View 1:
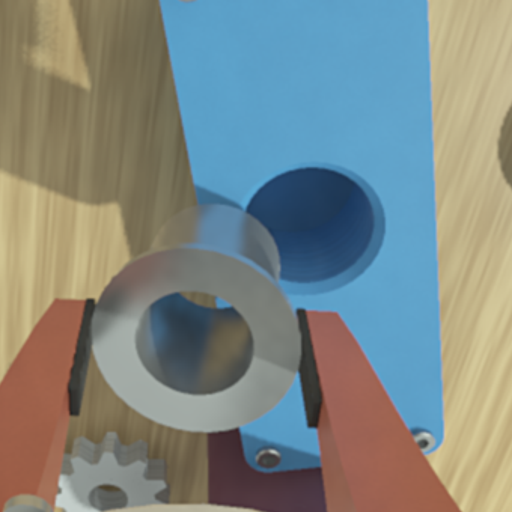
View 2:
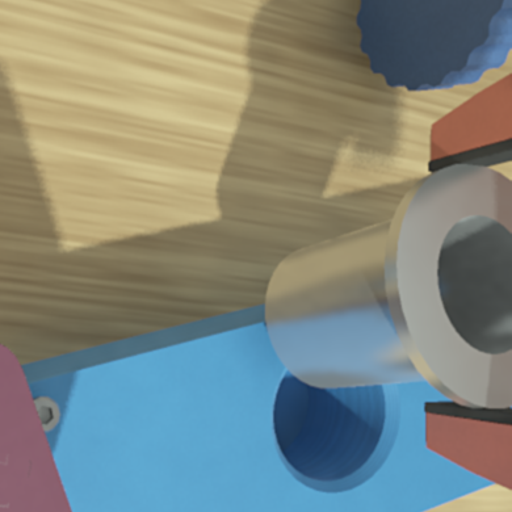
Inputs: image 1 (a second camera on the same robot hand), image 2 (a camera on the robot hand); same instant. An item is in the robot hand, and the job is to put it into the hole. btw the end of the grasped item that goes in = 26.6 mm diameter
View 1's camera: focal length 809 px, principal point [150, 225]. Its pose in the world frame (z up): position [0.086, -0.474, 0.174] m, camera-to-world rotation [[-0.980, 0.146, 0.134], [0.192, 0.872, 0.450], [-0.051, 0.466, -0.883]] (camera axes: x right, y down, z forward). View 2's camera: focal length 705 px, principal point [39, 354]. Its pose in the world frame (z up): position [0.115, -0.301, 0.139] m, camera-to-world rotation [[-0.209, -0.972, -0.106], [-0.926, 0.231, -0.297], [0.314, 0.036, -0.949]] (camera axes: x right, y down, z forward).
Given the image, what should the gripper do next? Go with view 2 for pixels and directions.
Tilt the item's rear end 8° toward the bottom of the picture and 4° toward the viewer, pivoting on its leading end. Move the item 18.2 mm toward the bottom of the picture and 8.3 mm away from the viewer. Then guide it straight in.
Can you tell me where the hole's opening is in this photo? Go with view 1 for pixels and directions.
[308, 231]
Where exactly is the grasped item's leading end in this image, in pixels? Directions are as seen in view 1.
[214, 264]
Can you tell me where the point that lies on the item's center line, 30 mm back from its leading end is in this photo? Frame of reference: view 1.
[195, 339]
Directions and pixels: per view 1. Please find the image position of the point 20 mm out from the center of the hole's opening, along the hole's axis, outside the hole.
[321, 283]
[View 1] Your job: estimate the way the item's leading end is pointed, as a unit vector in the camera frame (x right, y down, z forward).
[0.18, -0.39, 0.90]
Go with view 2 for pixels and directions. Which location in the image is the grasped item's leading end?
[322, 316]
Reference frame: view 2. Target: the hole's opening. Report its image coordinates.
[337, 414]
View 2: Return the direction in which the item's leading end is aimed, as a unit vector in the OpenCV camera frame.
[-0.38, 0.10, 0.92]
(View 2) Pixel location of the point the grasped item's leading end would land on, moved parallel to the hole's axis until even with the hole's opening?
[310, 317]
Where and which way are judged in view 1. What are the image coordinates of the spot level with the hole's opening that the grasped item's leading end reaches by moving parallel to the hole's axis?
[214, 256]
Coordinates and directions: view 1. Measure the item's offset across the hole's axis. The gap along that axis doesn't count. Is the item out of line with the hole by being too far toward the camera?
No
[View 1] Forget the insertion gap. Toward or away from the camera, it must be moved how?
Toward the camera
